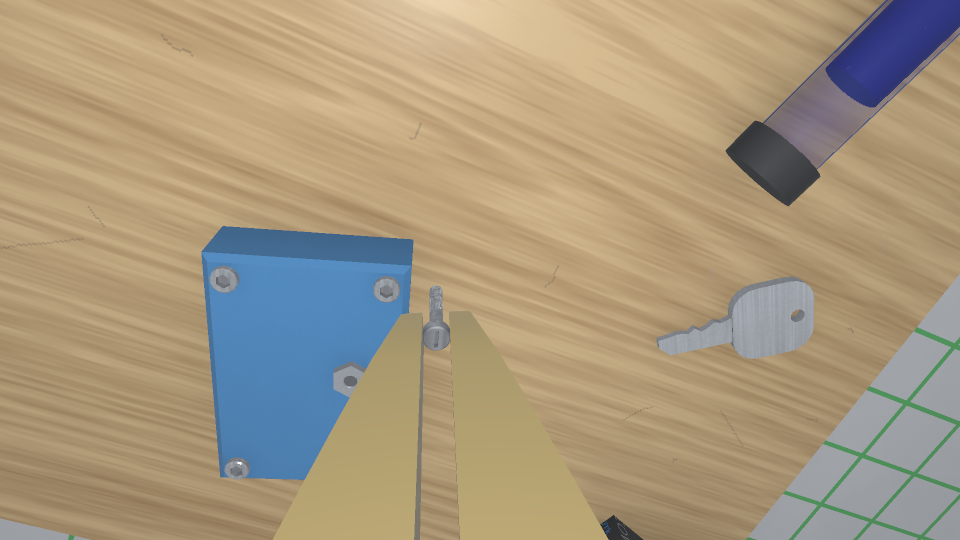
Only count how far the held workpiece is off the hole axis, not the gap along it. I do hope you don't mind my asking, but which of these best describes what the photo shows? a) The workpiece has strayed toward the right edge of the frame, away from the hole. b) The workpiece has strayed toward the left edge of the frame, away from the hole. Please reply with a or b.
a

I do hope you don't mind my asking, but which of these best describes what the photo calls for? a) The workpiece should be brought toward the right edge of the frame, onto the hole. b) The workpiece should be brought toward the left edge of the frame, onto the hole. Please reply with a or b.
b

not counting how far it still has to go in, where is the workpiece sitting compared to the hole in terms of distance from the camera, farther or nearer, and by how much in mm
nearer, 29 mm

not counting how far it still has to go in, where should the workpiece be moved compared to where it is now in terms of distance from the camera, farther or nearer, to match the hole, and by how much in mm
farther, 29 mm

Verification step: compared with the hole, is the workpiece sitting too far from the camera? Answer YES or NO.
NO
